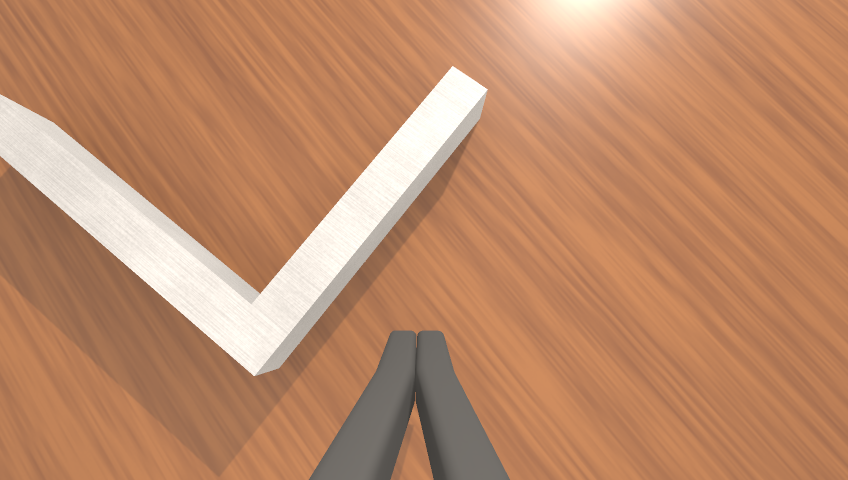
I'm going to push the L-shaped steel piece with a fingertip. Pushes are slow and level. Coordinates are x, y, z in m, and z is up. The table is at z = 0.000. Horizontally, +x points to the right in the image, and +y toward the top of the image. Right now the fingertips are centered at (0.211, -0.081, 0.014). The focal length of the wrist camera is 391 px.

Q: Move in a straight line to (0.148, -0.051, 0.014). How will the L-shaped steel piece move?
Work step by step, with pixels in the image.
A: The push goes from (416, 349) to (212, 250).
In the image, it goes mostly left.
The center of mass is at (245, 217). Projected to the push's height, it's at (239, 213).
The push's line passes below the center of mass.
Pushing left, below the center of mass, turns it clockwise.
Answer: It slides, and turns clockwise by about 15° (seen from above).
